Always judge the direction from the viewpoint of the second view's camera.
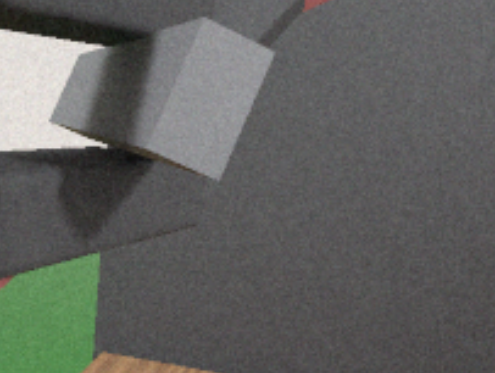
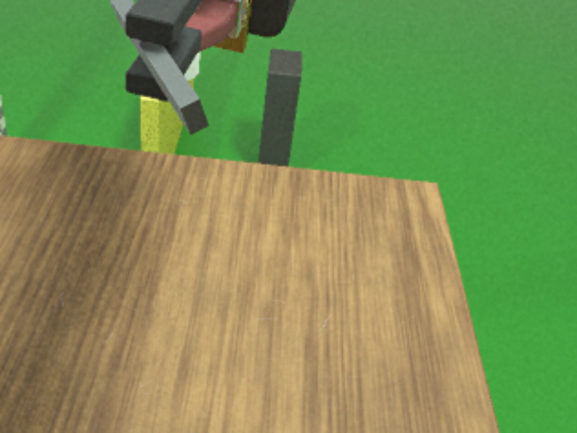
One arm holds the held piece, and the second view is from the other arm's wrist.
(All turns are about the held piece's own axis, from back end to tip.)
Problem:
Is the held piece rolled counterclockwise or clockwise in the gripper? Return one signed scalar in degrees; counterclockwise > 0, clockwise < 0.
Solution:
21
